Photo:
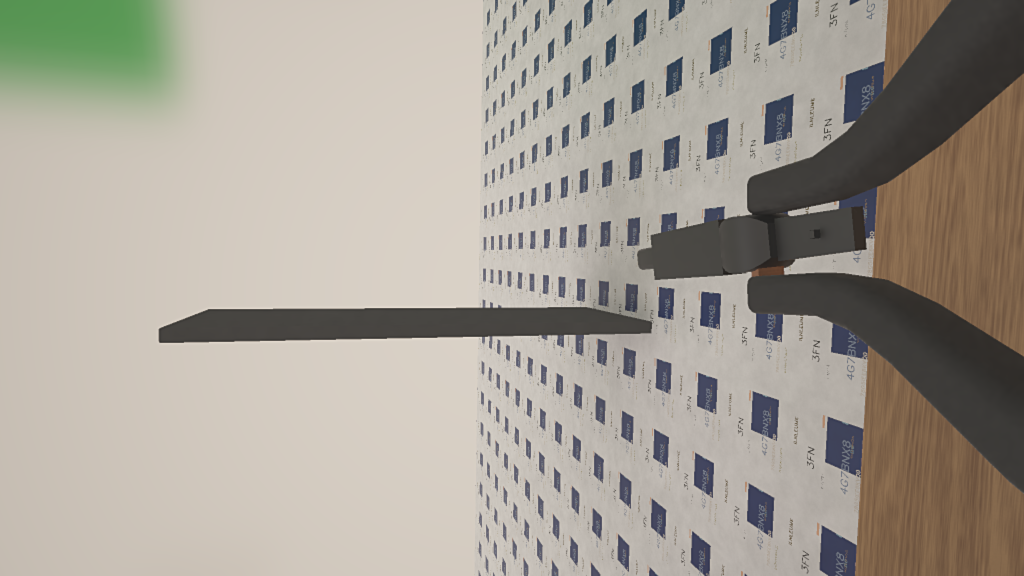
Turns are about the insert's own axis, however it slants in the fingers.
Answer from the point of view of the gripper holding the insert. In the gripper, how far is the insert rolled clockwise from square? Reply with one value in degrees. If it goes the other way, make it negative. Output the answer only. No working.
-6
